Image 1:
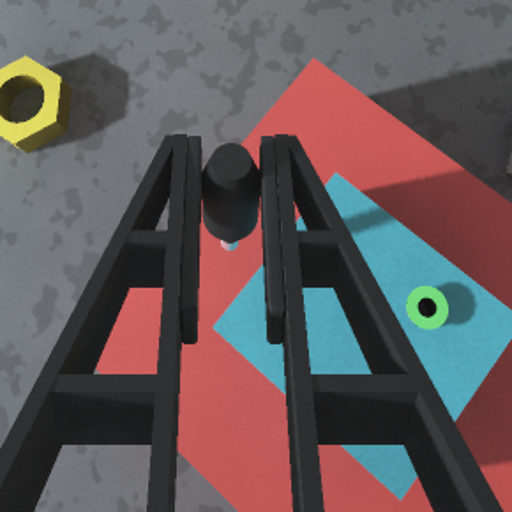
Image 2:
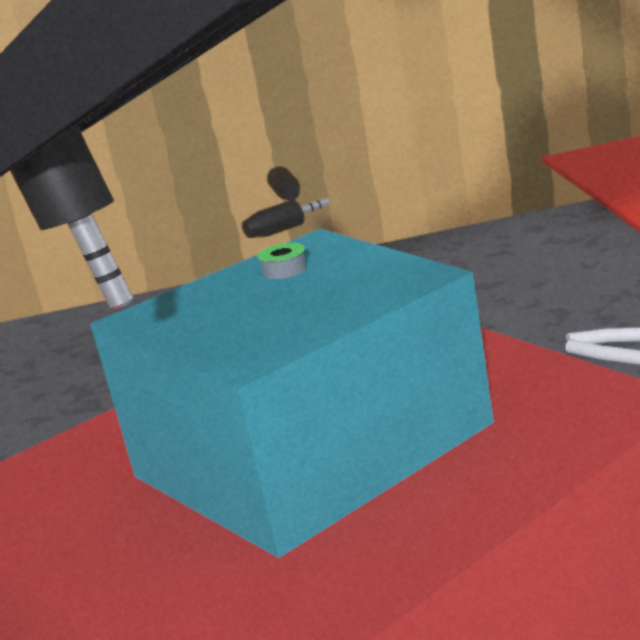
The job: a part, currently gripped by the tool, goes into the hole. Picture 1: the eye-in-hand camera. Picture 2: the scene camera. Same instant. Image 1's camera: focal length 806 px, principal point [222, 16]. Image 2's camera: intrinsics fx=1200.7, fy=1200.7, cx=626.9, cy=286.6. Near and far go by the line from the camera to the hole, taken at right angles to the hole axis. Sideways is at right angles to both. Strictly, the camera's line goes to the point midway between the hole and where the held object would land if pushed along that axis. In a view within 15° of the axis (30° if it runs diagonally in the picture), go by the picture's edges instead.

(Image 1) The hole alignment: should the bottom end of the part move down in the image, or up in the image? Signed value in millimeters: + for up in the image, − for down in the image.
-11.7

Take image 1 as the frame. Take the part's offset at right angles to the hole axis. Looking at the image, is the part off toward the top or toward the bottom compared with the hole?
It's off toward the top of the image.

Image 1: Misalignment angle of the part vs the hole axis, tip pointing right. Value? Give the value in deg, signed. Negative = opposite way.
-5

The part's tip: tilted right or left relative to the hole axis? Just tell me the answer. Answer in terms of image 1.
Left

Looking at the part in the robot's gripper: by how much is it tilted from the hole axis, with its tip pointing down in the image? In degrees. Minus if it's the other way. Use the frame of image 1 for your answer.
+14

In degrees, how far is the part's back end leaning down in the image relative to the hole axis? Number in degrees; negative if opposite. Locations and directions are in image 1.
-14

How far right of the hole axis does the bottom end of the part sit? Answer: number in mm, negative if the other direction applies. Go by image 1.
-38.5
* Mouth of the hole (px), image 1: [427, 307]
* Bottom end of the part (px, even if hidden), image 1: [229, 243]
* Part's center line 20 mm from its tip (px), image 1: [230, 201]
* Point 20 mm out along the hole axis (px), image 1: [442, 300]
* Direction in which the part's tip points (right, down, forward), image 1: [0.00, 0.60, 0.80]
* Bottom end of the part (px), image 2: [122, 304]
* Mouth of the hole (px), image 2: [280, 252]
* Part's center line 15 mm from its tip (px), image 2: [74, 208]
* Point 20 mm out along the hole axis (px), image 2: [257, 142]
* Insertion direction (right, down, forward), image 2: [0.08, 0.91, 0.41]
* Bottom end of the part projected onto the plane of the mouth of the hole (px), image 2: [138, 360]
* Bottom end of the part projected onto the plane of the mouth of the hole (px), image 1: [233, 248]

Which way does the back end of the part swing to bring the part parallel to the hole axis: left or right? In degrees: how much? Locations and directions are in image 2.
11 degrees right
